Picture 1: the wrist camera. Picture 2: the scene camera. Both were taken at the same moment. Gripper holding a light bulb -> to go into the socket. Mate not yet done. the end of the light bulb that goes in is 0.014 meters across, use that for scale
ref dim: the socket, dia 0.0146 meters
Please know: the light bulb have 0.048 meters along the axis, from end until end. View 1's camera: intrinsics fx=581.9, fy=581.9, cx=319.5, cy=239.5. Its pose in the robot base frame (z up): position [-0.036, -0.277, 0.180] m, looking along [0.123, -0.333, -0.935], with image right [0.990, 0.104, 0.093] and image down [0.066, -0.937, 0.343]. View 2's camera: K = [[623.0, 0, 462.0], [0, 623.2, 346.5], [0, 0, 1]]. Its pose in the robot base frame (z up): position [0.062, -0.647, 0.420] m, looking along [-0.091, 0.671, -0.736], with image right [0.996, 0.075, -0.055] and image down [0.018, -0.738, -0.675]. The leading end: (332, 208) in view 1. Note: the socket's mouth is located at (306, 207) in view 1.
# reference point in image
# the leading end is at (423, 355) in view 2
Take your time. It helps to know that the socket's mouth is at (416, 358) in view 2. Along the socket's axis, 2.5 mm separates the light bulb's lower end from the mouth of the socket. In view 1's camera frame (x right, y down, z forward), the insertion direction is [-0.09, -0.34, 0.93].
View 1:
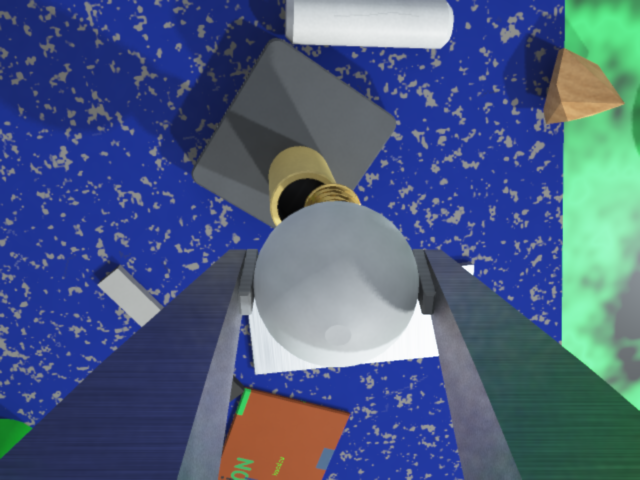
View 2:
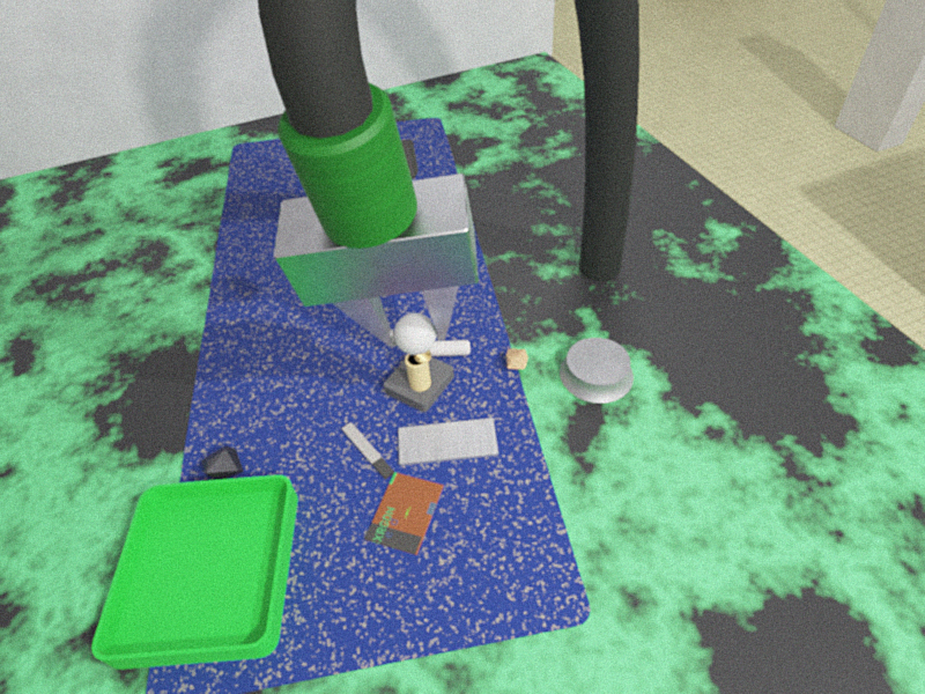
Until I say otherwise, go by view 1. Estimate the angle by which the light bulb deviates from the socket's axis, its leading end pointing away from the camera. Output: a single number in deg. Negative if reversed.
-8
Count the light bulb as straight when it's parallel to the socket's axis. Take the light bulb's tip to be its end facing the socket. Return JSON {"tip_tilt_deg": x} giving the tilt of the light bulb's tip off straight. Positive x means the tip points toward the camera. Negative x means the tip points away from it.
{"tip_tilt_deg": 8}
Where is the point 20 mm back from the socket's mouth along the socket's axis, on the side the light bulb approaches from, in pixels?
(313, 234)
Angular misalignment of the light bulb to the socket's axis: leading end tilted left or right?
right
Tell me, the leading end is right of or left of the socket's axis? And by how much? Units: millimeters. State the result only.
right, 6.0 mm
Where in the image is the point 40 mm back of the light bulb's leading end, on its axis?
(336, 306)
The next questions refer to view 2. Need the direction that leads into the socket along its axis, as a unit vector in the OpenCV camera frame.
[0.06, 0.67, 0.74]
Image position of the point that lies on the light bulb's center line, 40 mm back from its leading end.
(413, 328)
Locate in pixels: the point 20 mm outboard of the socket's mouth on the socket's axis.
(413, 342)
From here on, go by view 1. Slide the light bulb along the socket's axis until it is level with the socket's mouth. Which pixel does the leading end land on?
(331, 205)
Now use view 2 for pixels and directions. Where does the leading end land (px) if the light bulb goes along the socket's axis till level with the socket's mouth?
(423, 358)
